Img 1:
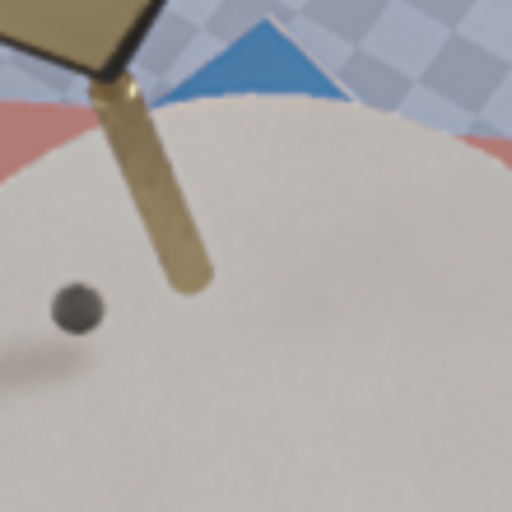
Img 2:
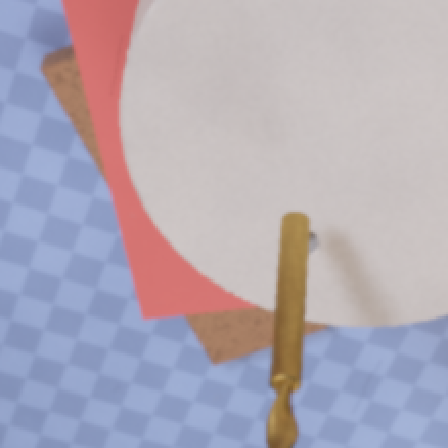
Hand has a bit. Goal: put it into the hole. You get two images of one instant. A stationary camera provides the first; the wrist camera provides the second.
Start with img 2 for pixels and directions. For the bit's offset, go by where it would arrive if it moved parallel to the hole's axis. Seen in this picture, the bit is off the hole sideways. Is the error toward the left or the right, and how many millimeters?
Toward the left, 0.8 mm

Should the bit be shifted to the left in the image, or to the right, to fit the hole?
It should be shifted to the right.

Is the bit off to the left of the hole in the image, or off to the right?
It's off to the left.

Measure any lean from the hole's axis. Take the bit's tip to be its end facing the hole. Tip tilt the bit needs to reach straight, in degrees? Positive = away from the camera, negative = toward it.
+14°

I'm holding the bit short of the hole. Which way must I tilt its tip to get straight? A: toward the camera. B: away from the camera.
B

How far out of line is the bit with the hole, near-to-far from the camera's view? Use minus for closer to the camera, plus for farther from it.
-8.4 mm

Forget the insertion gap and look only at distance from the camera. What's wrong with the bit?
Too close to the camera.

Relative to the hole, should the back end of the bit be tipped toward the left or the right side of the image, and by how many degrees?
Toward the right side, 3 degrees

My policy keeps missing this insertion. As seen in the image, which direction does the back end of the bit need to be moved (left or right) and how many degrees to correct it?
Right, 3 degrees
